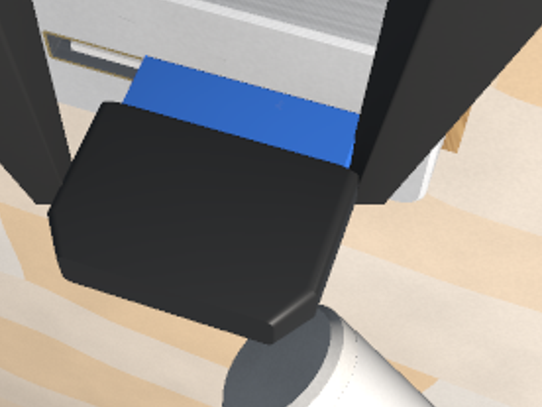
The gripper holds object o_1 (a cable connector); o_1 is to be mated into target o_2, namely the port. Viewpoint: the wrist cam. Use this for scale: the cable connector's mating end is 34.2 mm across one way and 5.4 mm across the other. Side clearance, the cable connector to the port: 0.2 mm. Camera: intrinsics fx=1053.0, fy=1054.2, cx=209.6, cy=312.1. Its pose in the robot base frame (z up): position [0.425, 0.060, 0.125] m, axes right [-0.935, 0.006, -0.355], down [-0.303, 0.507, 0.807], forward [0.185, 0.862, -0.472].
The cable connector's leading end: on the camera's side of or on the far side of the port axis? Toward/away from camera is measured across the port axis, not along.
Camera's side

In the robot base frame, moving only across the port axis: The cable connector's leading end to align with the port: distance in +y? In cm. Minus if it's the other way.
+0.4

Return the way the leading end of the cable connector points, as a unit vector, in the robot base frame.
[0.01, -0.10, -1.00]

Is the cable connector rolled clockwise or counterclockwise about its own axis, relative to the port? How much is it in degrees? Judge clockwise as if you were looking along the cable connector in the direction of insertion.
0.0°

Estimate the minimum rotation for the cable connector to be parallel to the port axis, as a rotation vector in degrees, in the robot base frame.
[0, 0, 0]

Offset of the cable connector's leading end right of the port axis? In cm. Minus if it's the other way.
+1.6

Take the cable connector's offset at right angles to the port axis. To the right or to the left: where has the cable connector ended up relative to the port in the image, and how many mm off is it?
To the right, 16 mm

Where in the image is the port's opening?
[148, 72]

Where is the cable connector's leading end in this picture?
[252, 94]

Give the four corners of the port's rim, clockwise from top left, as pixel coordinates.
[45, 32], [251, 90], [251, 113], [51, 56]

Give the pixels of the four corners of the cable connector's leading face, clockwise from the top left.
[145, 54], [364, 113], [360, 135], [148, 76]

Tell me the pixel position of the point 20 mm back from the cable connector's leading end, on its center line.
[206, 203]

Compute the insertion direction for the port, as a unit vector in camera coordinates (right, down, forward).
[0.35, -0.85, 0.39]

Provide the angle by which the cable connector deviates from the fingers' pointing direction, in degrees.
83.5

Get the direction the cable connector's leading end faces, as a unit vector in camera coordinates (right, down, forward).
[0.35, -0.85, 0.39]

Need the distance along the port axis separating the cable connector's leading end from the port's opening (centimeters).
0.2

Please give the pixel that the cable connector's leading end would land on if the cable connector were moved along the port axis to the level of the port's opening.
[256, 86]
